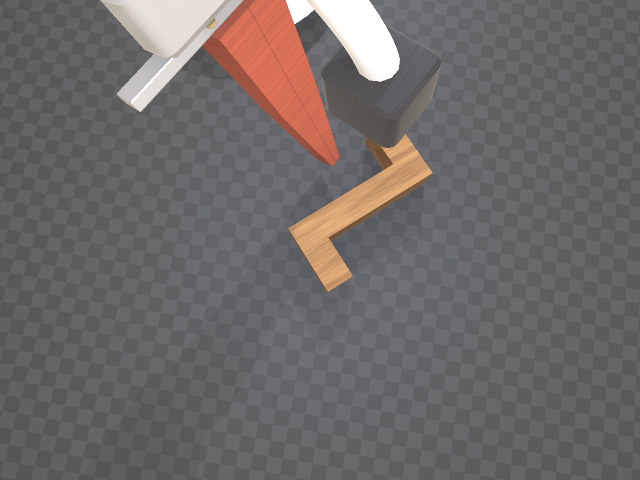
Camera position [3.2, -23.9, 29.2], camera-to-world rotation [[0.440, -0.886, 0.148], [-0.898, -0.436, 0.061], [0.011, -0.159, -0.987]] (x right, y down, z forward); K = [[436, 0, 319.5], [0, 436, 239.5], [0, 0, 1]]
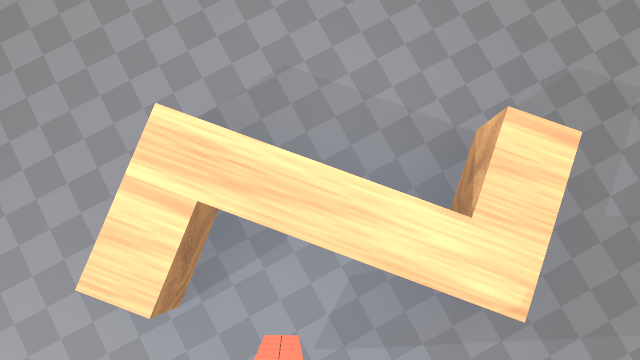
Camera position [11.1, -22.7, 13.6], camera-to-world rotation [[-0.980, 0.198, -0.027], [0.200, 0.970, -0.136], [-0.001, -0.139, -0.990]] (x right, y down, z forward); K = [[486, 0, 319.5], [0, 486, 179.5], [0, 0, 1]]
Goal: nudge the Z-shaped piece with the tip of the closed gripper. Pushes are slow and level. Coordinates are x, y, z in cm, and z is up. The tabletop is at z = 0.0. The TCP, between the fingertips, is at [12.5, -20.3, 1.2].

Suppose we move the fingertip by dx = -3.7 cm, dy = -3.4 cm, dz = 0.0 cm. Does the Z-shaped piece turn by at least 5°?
Yes

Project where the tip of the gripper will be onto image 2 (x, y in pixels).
[401, 191]

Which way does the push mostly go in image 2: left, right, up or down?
up

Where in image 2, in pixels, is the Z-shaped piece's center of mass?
[332, 212]

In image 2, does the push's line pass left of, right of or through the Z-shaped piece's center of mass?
Right of it
